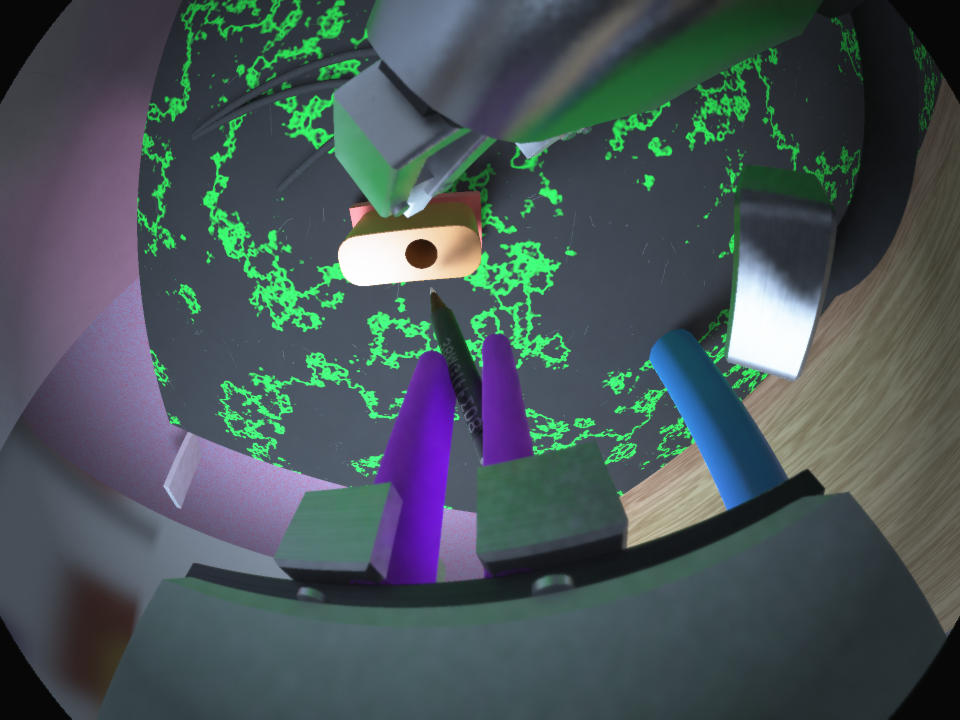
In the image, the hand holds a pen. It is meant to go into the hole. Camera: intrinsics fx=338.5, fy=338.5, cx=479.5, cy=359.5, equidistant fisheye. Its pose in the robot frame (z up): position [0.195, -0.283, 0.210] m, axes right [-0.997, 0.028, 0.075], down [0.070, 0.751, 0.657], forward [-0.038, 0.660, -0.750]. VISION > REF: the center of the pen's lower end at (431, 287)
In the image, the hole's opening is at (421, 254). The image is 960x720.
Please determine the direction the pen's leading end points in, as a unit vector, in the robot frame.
[0.24, -0.13, -0.96]
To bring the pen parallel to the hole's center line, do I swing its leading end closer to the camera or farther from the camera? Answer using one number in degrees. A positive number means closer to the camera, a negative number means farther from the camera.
-4
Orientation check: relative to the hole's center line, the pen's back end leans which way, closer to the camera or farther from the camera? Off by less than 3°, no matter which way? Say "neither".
farther
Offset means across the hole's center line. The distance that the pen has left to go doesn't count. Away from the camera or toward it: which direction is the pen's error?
Away from the camera.
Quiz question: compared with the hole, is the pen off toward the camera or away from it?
Away from it
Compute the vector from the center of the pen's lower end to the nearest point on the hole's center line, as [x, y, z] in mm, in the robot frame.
[3.9, -13.1, 0.0]
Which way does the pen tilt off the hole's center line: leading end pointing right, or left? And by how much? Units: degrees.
15° left
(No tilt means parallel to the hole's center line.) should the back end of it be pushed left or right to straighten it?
left
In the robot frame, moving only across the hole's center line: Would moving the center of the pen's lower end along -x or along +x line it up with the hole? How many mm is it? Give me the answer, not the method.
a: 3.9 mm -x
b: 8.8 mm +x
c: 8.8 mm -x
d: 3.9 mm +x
d
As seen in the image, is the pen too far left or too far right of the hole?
Too far right
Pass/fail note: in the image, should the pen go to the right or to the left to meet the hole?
To the left
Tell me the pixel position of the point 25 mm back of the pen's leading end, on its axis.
(443, 320)
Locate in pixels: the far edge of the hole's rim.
(419, 268)
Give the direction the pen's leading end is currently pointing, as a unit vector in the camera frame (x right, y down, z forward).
[-0.31, -0.71, 0.63]
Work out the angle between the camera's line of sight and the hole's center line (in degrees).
24
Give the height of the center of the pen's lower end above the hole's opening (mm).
11.4
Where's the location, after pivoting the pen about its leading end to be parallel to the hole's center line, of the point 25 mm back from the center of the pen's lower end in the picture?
(428, 316)
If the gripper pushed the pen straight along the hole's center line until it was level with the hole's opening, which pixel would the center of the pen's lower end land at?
(432, 277)
